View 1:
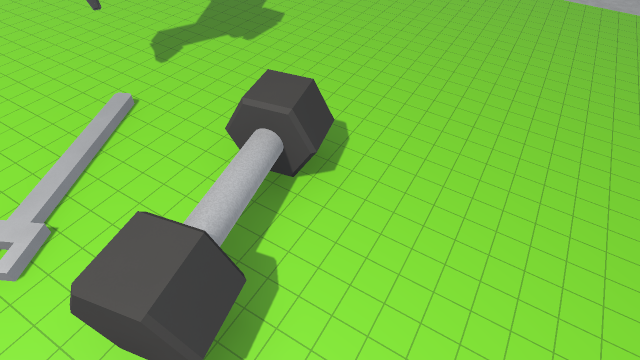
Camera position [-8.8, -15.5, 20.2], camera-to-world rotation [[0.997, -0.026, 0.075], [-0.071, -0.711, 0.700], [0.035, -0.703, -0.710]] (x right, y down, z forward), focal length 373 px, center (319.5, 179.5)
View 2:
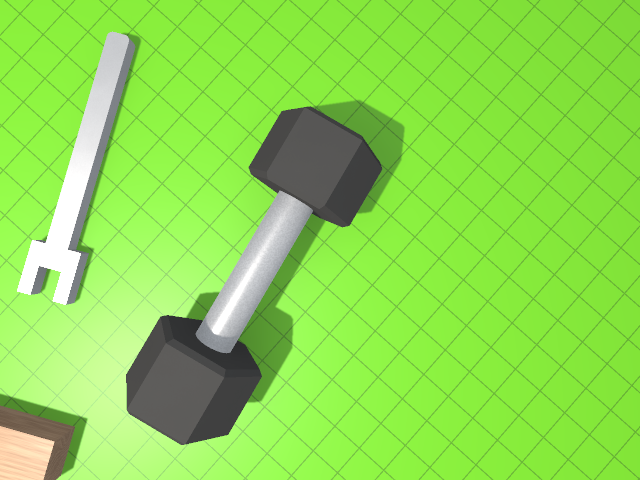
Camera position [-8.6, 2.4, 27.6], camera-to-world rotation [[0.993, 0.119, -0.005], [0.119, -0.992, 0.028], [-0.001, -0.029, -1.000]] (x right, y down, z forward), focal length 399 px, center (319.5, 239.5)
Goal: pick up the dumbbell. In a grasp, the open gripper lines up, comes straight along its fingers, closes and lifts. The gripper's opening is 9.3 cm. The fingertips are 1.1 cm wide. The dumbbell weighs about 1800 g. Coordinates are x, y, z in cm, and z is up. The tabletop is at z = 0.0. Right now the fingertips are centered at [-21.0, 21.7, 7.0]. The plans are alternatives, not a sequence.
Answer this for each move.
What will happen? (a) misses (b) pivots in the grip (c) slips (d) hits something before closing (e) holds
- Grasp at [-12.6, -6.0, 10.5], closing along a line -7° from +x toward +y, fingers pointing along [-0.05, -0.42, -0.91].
a
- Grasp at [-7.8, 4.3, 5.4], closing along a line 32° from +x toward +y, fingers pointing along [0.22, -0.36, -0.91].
c
